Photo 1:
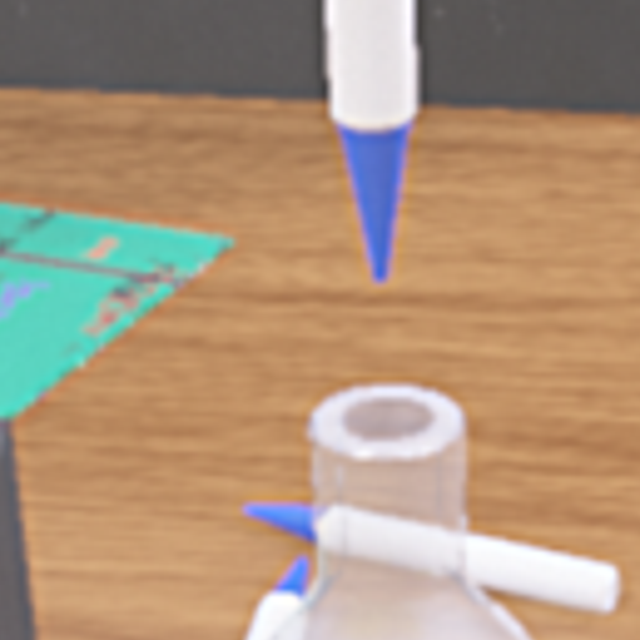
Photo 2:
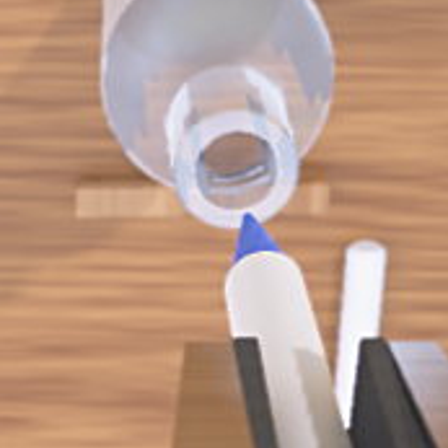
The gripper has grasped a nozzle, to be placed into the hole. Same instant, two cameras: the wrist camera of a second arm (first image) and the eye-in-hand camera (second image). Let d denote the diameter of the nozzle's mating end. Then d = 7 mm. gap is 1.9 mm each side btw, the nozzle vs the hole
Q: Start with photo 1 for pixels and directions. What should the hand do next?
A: It's lined up and straight, so guide it straight in.
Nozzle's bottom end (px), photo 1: (380, 279)
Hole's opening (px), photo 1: (387, 418)
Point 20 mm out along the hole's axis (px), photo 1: (380, 244)
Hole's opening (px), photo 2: (236, 171)
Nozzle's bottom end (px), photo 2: (248, 217)
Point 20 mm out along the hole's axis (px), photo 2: (250, 236)
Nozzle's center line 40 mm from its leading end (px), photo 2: (289, 397)
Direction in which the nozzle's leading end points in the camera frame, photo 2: [-0.01, -0.55, 0.84]
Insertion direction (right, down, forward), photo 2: [0.00, -0.55, 0.83]
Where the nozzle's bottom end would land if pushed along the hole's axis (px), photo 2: (236, 165)
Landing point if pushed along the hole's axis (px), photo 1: (385, 422)
